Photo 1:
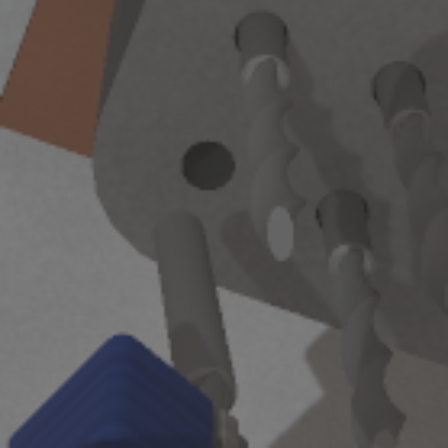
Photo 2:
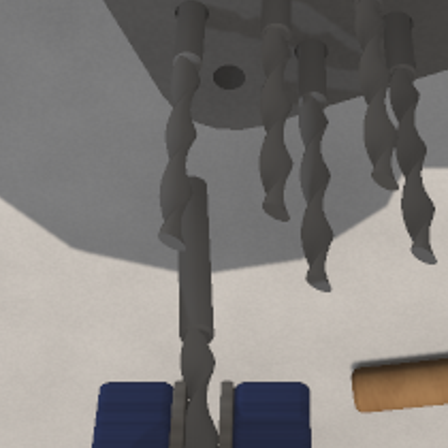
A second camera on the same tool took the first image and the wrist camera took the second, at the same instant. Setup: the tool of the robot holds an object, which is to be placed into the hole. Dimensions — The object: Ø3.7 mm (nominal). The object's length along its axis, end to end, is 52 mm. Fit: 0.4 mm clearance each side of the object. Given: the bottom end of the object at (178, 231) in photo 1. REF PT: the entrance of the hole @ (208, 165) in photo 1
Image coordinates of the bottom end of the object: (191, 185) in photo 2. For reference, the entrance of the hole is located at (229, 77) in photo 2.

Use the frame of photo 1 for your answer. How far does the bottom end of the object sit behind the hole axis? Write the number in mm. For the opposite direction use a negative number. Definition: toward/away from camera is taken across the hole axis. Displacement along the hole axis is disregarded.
-3.3
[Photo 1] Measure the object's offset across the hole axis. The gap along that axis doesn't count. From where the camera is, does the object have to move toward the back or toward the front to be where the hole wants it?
back
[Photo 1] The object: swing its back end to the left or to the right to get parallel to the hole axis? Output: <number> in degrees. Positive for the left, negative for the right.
5
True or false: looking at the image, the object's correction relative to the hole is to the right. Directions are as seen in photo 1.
True
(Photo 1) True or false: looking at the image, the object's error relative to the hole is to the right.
False
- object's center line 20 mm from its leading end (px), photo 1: (202, 368)
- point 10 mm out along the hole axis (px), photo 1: (208, 213)
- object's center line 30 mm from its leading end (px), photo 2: (198, 389)
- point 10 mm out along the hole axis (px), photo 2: (226, 128)
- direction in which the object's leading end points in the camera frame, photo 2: [-0.05, -0.53, 0.84]
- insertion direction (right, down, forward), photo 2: [0.03, -0.57, 0.82]
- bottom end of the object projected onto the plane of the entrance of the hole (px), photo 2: (200, 72)
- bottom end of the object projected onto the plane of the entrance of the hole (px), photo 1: (181, 128)
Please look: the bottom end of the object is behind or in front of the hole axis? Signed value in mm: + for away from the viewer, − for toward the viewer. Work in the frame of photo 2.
-0.5
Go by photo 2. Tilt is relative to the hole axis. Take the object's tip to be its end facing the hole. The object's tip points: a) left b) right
a
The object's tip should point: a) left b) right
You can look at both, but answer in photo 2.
b
